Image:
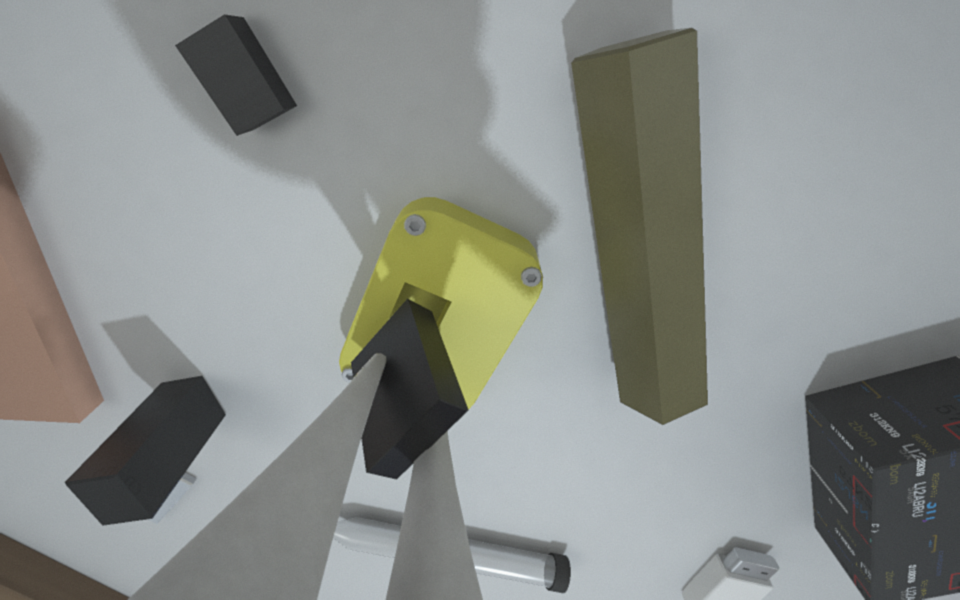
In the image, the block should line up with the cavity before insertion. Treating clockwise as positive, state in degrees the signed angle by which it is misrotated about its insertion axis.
+17°
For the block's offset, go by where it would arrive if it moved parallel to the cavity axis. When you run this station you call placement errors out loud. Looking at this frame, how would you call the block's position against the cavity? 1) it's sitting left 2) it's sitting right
1
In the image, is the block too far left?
Yes
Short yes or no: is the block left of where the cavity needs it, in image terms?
Yes
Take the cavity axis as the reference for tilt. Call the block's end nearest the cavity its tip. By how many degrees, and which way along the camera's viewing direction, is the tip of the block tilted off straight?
4° toward the camera
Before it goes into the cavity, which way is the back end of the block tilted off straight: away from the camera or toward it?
The back end is tilted 4° away from the camera.
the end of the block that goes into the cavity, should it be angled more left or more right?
right
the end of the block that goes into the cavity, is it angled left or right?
left
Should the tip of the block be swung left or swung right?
It should be swung right.
